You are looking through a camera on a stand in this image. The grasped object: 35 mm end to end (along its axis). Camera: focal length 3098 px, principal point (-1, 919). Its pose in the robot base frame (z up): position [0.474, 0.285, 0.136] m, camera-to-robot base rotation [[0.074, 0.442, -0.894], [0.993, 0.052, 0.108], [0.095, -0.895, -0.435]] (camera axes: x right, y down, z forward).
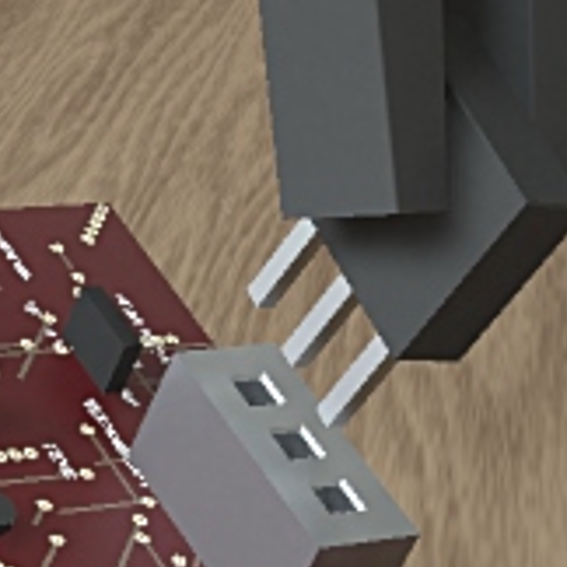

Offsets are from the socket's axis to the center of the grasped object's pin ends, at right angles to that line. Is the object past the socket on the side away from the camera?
Yes

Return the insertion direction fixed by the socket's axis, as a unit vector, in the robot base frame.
[-0.37, -0.20, -0.91]

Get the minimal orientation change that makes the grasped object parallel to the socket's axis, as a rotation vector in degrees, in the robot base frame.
[9, -4, -3]

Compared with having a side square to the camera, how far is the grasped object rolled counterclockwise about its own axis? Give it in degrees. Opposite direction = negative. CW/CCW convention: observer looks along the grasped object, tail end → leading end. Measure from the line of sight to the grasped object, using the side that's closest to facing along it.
-35

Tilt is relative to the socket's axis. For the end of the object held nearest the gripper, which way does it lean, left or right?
right

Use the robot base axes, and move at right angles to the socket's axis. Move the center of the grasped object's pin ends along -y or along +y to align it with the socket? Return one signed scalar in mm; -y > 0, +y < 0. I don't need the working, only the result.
-1
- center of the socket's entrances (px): (296, 442)
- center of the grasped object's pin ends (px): (294, 357)
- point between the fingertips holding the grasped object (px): (432, 210)
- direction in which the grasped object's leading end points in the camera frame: [-0.47, 0.55, 0.69]
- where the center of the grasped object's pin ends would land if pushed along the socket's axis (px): (277, 393)
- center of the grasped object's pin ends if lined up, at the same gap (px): (314, 406)
